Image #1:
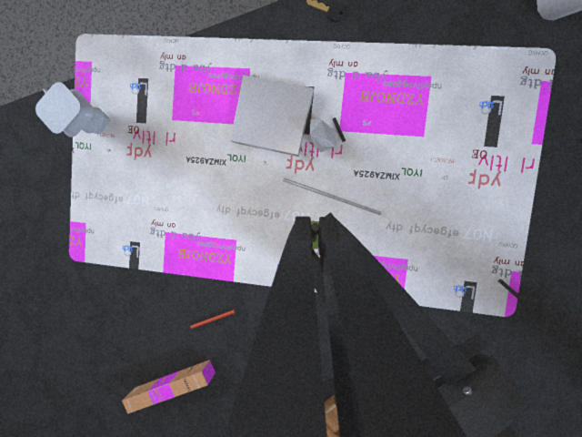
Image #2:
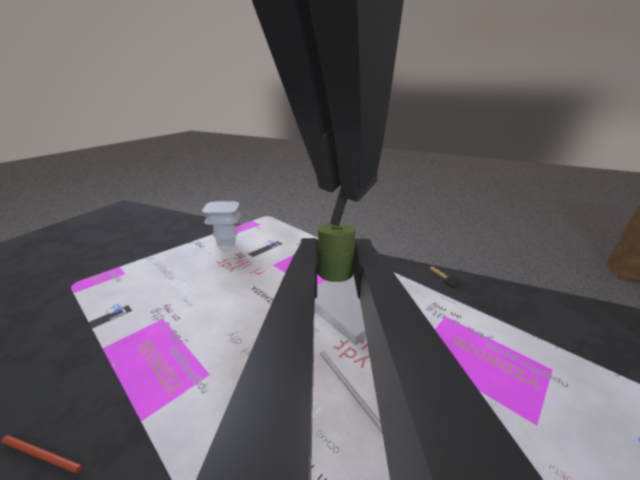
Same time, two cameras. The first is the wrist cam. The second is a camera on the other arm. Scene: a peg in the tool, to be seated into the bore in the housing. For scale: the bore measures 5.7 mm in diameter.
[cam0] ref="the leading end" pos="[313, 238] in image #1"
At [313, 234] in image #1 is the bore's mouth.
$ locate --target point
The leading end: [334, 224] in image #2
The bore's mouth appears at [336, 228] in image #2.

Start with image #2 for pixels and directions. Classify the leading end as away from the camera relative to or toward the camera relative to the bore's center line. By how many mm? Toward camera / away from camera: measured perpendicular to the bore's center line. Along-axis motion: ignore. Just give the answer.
2 mm toward

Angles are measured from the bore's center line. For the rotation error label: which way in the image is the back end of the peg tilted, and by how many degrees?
Right, 15°

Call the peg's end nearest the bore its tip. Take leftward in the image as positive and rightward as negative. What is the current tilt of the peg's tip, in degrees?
15°
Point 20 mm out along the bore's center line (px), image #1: [308, 234]
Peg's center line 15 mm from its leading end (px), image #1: [314, 233]
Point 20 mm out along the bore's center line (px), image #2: [338, 185]
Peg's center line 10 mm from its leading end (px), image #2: [340, 204]
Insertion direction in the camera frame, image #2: [-0.01, 0.95, 0.32]
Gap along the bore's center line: 2 mm
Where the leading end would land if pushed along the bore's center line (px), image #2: [334, 229]
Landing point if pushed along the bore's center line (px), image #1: [313, 238]

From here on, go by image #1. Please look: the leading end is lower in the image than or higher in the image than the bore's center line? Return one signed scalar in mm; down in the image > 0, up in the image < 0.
3

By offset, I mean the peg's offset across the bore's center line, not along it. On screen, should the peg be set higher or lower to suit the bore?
higher
